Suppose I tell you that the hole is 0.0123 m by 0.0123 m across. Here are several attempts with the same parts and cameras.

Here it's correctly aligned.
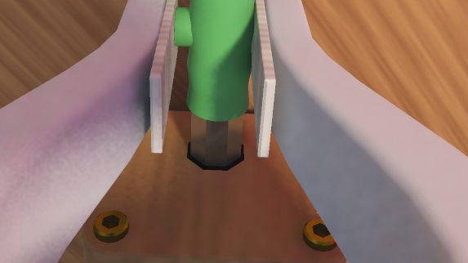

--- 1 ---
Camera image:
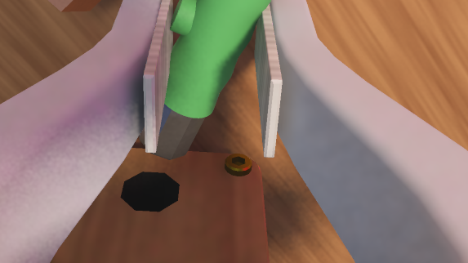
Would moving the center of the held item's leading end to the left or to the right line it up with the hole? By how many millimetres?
2.5 mm left

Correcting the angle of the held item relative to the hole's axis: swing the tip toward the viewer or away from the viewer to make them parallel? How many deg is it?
3° toward

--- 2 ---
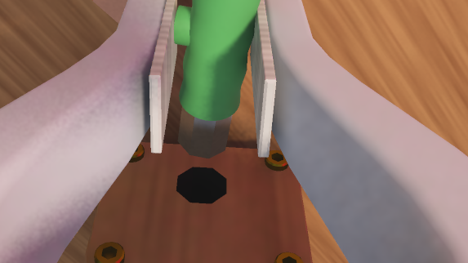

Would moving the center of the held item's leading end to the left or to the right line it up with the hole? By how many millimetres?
0.4 mm right

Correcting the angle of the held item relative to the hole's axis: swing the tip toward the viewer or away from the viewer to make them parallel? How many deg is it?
6° toward

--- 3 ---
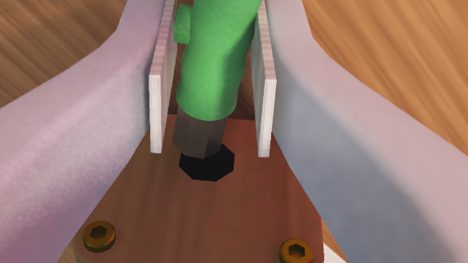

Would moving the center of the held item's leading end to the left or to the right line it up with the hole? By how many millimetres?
2.3 mm right

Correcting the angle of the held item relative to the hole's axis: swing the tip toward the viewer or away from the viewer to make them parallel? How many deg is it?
2° toward

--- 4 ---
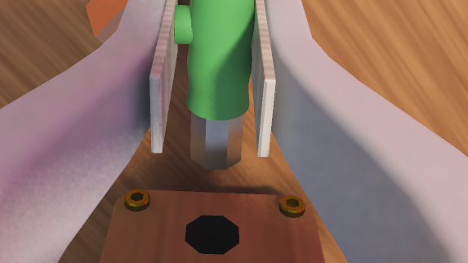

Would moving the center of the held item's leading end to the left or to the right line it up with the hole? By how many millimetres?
0.0 mm

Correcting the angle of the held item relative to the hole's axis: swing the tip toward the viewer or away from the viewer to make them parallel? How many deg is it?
0°

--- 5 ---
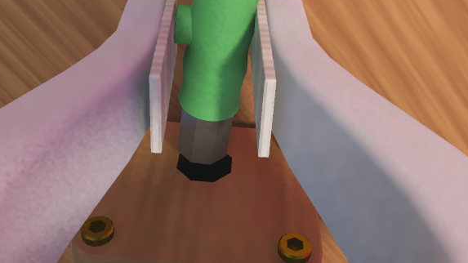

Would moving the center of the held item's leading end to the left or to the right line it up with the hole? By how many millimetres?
0.7 mm right

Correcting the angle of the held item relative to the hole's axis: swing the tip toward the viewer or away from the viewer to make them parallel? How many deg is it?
2° toward

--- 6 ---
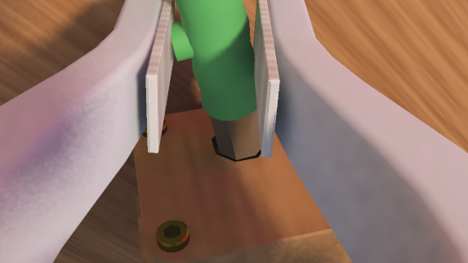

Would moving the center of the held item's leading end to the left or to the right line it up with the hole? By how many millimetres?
0.4 mm left

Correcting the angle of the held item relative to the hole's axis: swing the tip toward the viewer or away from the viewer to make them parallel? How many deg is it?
4° toward

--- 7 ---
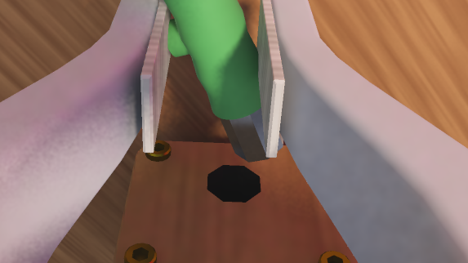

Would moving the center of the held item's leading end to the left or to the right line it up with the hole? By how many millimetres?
5.3 mm left
